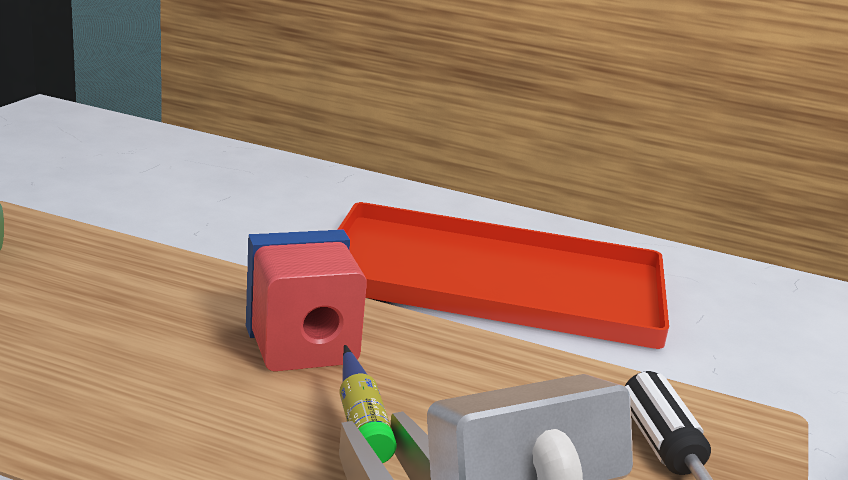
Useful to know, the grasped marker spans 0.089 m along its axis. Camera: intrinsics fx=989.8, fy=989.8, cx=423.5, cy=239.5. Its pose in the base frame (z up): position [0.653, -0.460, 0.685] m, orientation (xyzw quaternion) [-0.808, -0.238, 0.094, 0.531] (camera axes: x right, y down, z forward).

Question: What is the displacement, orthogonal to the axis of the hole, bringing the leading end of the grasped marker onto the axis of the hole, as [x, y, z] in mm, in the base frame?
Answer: [-4.4, -5.0, 0.3]
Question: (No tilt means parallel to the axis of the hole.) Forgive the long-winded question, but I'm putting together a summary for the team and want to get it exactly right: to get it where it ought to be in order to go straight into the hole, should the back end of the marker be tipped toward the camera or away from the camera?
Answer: Away
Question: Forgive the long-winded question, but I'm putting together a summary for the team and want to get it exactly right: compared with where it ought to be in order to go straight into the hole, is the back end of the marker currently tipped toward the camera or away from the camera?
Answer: Toward
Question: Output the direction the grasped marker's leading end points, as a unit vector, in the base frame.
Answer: [-0.67, 0.74, -0.02]
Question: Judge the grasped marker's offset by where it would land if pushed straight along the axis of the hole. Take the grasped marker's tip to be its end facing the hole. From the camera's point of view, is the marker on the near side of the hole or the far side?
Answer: The far side.
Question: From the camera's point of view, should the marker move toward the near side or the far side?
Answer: Toward the near side.
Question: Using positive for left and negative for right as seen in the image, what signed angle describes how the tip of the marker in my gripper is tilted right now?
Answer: -5°
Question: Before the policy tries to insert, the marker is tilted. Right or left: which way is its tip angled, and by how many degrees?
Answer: Right, 5 degrees
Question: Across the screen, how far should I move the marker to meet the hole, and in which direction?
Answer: 5.8 mm to the left
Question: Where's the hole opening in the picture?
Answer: x=322, y=324
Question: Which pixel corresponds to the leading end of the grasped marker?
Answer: x=345, y=346
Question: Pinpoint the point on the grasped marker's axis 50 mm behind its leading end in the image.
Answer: x=361, y=400
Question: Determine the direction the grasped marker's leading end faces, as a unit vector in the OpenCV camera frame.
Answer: [-0.22, -0.42, 0.88]
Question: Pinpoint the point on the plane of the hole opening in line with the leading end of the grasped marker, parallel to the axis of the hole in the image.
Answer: x=334, y=324
